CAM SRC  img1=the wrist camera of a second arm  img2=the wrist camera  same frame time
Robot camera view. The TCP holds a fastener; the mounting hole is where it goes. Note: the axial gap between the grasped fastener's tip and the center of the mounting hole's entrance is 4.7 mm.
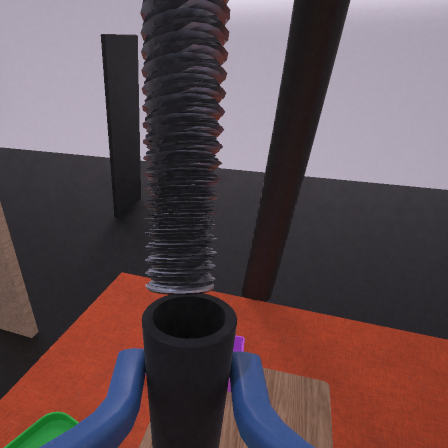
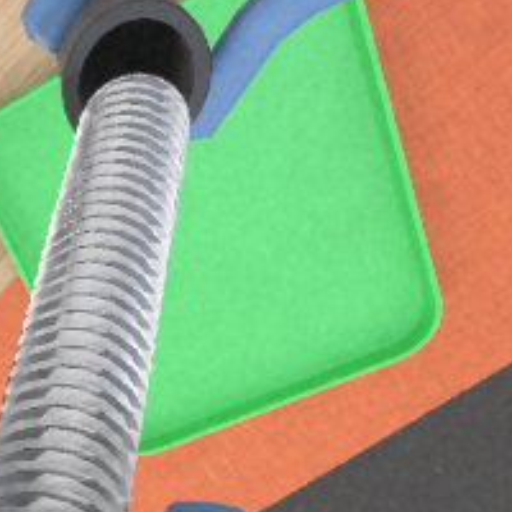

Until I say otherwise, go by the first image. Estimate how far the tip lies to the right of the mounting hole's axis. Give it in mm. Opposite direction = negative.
-2.1
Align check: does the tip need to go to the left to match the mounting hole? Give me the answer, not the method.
no
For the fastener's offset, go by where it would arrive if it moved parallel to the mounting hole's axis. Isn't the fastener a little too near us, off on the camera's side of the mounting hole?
No
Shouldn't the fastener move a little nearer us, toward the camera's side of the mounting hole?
Yes
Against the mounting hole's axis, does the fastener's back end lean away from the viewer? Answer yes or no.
yes
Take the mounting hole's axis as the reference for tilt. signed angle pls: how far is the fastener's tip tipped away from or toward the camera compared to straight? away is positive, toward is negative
-20°
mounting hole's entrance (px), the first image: (188, 315)
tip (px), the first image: (179, 289)
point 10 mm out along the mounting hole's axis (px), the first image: (189, 276)
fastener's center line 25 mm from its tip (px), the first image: (182, 165)
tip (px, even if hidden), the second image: (135, 123)
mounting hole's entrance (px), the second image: (135, 83)
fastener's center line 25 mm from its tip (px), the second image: (111, 228)
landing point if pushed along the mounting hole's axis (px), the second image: (132, 116)
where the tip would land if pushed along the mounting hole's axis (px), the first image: (179, 306)
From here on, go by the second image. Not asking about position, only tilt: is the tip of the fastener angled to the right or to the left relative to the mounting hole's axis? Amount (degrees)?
right, 9°
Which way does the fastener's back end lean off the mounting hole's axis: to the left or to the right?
left
